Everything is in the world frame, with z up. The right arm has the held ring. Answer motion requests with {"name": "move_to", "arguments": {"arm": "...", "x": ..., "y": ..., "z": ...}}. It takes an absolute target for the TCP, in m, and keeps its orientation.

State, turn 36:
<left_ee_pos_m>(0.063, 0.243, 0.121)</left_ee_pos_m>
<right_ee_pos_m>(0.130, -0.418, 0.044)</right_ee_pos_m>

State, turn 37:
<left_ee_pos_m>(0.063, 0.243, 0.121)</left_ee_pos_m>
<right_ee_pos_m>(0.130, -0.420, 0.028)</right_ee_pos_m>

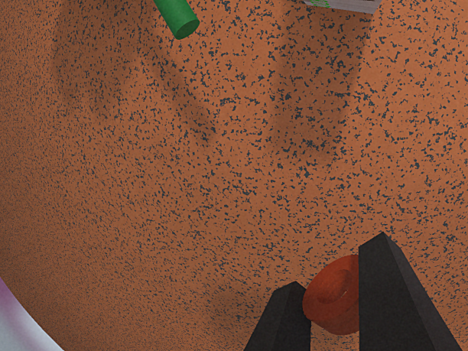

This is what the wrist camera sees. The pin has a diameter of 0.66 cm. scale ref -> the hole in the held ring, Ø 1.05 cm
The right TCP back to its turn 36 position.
{"name": "move_to", "arguments": {"arm": "right", "x": 0.130, "y": -0.418, "z": 0.044}}
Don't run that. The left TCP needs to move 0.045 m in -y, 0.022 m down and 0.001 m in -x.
{"name": "move_to", "arguments": {"arm": "left", "x": 0.062, "y": 0.198, "z": 0.099}}
